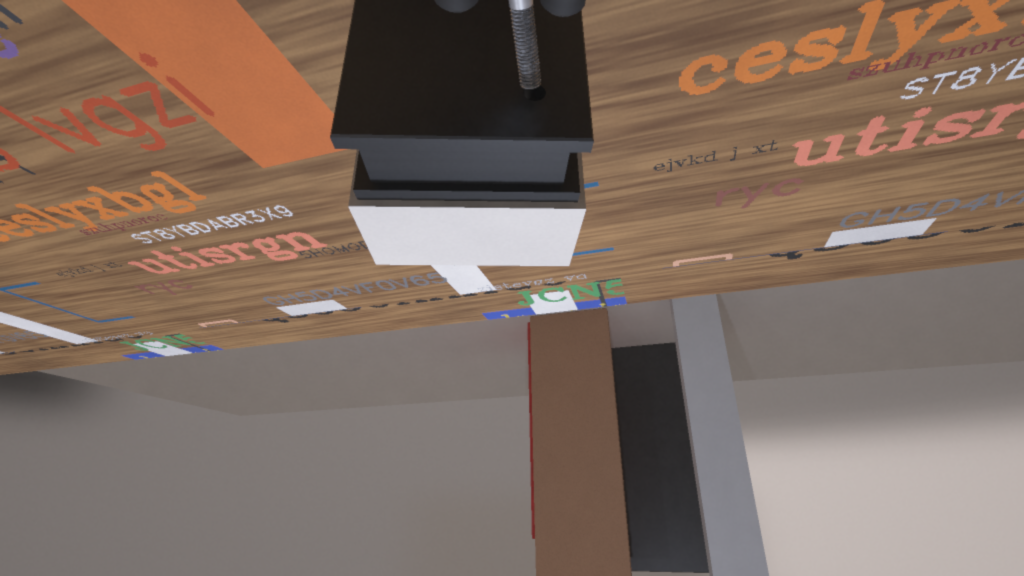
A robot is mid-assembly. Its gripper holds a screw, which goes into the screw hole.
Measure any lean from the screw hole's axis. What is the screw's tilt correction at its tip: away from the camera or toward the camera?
The tip needs 16° away from the camera.

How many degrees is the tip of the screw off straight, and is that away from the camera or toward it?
16°, toward the camera

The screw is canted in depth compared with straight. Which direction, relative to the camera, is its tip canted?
Toward the camera

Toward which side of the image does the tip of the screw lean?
Right

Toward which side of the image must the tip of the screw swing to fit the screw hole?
Left

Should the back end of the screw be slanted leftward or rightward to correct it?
It should be slanted rightward.

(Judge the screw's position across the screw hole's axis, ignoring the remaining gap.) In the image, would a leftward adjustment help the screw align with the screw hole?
No

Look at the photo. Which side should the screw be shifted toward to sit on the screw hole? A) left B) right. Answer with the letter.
B

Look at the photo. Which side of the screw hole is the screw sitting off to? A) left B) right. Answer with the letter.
A
